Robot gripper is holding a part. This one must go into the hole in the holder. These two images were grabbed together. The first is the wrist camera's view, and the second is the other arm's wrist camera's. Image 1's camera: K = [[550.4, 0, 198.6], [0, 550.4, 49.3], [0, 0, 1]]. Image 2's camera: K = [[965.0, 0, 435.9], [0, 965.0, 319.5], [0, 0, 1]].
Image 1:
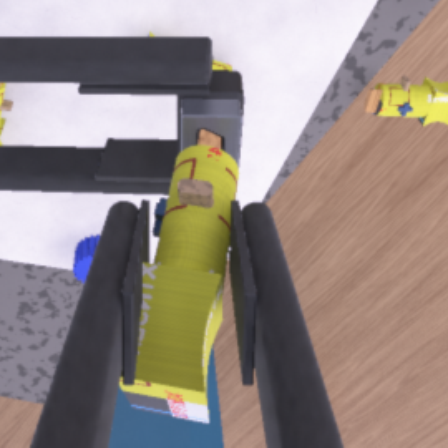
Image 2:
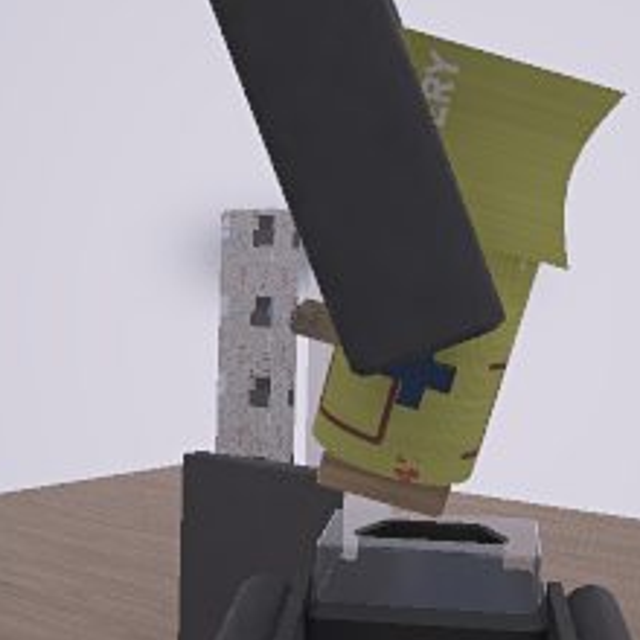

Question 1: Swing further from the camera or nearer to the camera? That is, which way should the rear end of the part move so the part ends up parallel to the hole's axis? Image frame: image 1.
nearer

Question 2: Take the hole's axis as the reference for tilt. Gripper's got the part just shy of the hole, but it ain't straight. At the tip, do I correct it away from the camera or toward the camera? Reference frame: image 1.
Away

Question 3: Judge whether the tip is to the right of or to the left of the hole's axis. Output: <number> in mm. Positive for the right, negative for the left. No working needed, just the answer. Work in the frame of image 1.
0.4

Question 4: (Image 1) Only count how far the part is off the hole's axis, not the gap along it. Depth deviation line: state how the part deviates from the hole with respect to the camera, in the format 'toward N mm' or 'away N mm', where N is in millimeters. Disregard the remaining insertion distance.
toward 8.0 mm

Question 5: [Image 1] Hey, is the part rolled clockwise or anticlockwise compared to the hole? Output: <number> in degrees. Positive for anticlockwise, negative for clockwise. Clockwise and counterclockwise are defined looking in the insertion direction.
2.0

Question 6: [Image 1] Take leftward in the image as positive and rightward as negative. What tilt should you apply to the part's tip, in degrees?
10.5°

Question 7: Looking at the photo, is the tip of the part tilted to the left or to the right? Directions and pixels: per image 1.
To the right.

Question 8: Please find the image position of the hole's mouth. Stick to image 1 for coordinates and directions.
(210, 155)

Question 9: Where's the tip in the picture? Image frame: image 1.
(211, 148)

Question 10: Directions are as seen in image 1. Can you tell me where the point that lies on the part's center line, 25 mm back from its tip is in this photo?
(197, 227)

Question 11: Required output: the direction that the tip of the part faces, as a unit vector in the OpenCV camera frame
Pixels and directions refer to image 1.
[0.17, -0.72, 0.67]

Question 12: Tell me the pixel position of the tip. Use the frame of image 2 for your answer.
(379, 493)

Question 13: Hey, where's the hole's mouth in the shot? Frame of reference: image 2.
(432, 530)

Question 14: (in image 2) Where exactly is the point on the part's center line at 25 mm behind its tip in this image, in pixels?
(425, 339)

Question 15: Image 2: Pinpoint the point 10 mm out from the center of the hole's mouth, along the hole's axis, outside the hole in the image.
(434, 465)

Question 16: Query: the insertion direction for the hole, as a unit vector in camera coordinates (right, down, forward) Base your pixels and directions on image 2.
[-0.04, 0.99, 0.09]

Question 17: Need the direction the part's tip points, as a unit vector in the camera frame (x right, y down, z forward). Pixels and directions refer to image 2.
[-0.27, 0.92, 0.27]

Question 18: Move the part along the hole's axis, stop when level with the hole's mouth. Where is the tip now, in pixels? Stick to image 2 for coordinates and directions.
(378, 527)

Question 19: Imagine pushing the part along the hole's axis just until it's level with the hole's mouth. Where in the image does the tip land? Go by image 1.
(211, 136)
